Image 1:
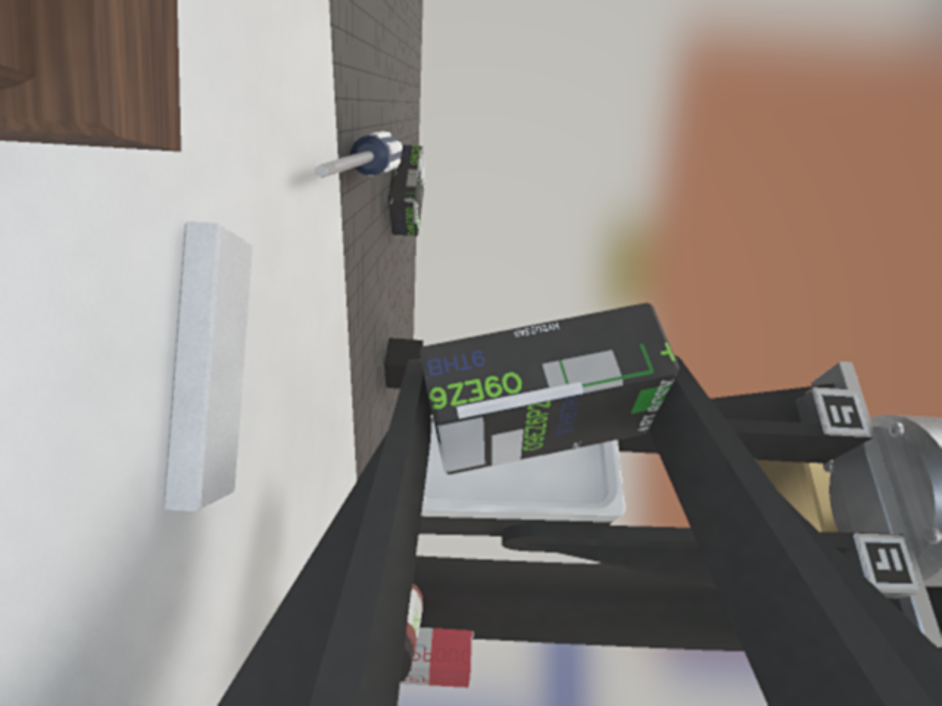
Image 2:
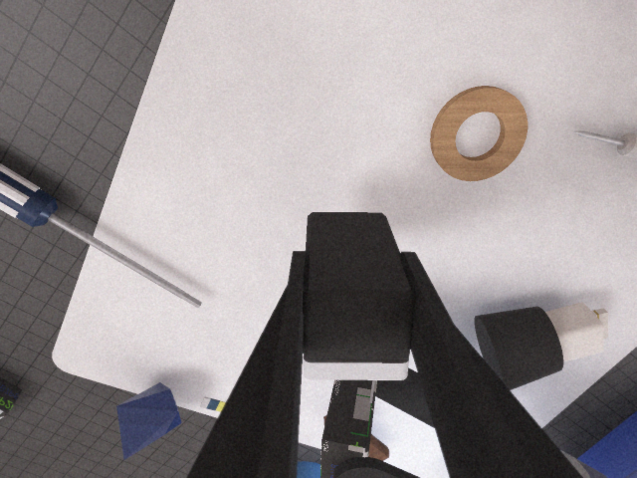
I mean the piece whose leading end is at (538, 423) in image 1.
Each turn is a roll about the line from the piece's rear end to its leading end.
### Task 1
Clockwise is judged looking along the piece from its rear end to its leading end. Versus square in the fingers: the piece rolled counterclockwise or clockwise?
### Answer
counterclockwise
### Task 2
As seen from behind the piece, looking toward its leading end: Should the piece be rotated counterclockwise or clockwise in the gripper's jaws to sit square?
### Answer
clockwise
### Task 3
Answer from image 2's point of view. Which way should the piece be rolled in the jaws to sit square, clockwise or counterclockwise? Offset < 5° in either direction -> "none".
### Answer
counterclockwise
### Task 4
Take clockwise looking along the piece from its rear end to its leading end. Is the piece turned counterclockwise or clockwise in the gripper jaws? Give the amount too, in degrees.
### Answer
12° counterclockwise
